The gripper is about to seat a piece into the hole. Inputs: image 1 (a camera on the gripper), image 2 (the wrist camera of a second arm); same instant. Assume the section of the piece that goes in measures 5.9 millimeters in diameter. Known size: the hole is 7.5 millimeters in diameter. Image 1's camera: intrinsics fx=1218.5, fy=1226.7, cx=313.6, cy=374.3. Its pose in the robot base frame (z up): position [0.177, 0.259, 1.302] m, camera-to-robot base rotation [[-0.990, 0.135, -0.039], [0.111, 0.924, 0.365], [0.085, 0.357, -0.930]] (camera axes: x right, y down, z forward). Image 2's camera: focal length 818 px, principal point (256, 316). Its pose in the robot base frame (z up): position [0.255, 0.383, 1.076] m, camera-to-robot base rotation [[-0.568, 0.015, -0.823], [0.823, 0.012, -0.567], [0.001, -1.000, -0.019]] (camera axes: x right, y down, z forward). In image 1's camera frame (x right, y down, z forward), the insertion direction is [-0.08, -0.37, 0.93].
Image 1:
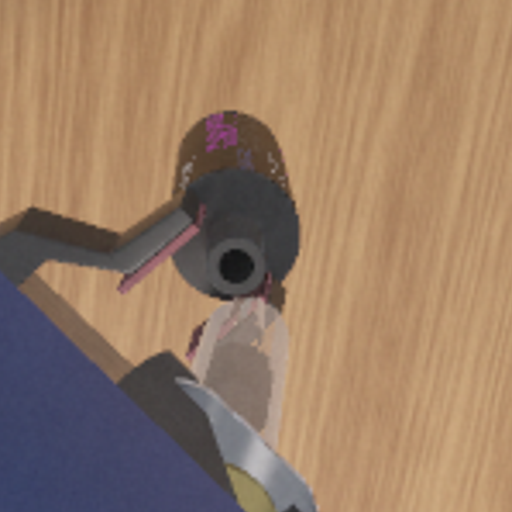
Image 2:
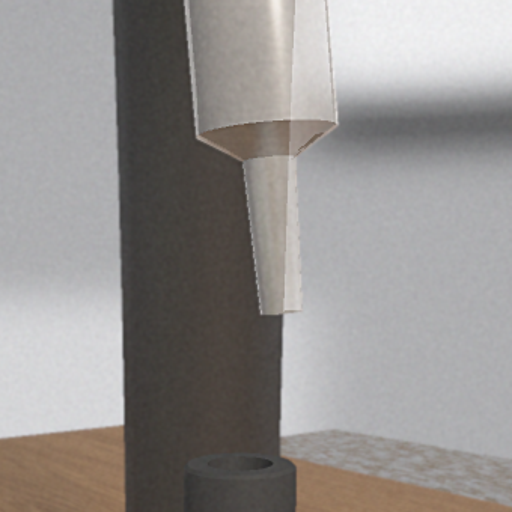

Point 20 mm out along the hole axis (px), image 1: (237, 296)
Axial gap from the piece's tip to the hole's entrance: 17.1 mm
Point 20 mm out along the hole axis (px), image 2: (240, 286)
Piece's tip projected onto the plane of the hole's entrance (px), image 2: (280, 463)
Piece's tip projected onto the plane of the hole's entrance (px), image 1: (251, 282)
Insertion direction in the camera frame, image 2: [0.00, 1.00, 0.03]
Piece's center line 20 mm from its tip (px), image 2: (267, 132)
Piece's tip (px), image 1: (253, 308)

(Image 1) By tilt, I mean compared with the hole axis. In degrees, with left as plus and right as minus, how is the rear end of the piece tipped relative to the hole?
+5°
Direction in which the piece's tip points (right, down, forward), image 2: [0.08, 0.99, 0.08]
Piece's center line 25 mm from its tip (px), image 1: (244, 349)
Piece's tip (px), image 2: (281, 312)

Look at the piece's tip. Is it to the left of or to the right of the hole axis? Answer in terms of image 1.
Right

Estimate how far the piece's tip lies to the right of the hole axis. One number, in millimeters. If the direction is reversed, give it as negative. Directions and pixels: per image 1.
+2.8
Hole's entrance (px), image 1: (236, 266)

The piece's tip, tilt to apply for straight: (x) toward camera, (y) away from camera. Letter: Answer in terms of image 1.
x
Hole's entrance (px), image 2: (240, 463)

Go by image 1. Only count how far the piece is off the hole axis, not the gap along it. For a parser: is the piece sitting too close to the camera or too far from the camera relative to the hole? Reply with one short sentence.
It is too far from the camera.

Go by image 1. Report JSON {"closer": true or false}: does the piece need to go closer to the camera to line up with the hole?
{"closer": true}
